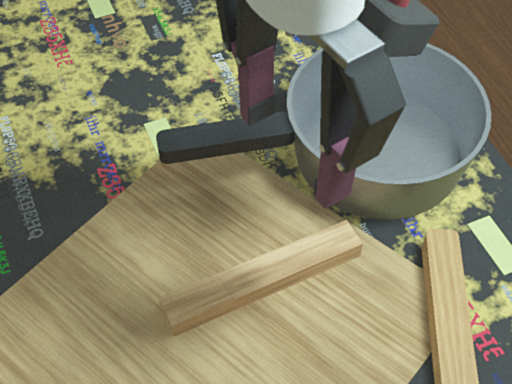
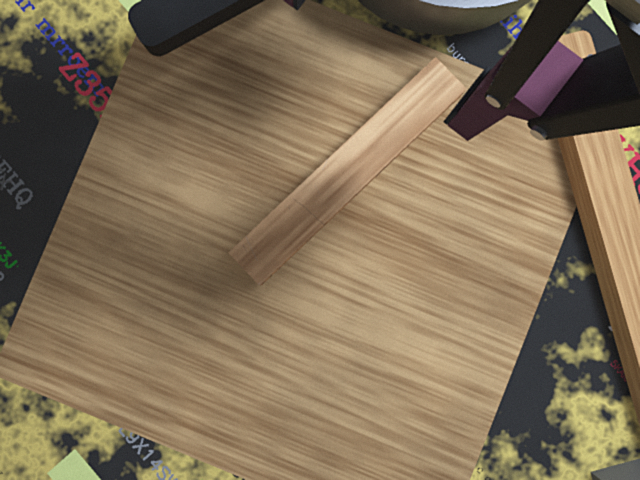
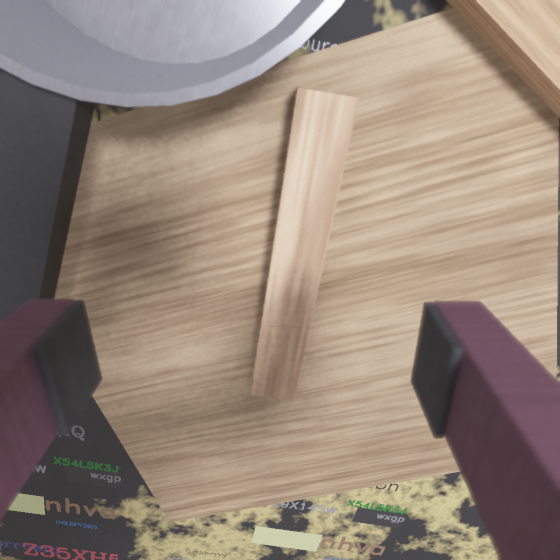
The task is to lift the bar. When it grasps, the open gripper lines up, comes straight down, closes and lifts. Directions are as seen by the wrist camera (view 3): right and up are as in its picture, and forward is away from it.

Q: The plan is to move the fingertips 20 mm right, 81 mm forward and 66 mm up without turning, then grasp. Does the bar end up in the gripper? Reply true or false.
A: true
